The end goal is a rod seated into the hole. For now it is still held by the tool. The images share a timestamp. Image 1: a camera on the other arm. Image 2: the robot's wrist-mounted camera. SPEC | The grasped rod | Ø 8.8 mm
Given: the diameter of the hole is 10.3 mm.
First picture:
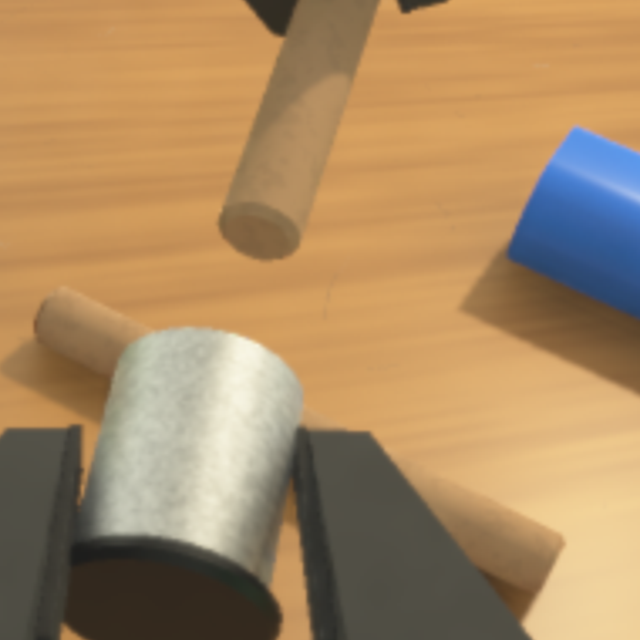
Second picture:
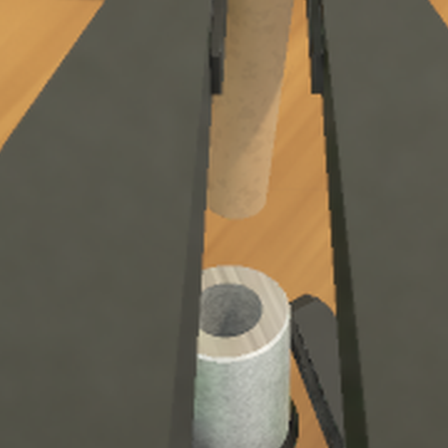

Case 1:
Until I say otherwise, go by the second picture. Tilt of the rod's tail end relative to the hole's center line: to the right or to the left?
Right
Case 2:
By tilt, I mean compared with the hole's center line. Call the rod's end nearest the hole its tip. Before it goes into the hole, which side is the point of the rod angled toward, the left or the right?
It's angled toward the left.
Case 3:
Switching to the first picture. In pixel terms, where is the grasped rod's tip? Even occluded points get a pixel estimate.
[256, 238]
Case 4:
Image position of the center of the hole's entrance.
[210, 385]
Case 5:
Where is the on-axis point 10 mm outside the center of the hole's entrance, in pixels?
[227, 304]
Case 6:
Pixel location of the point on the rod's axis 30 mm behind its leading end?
[327, 35]
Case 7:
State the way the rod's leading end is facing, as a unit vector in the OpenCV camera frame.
[-0.28, 0.83, -0.49]
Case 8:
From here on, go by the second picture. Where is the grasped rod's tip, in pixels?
[233, 201]
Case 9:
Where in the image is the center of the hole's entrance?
[226, 309]
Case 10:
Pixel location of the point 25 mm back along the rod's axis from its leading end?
[252, 49]
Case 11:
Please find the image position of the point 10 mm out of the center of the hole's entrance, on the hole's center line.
[225, 256]
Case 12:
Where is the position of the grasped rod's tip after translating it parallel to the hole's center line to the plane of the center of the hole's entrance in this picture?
[235, 305]
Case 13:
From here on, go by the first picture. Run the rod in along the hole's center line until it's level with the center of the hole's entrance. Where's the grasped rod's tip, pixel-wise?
[224, 388]
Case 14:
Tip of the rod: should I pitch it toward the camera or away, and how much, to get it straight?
Toward, 3°
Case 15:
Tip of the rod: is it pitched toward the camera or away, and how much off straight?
Away, 3°
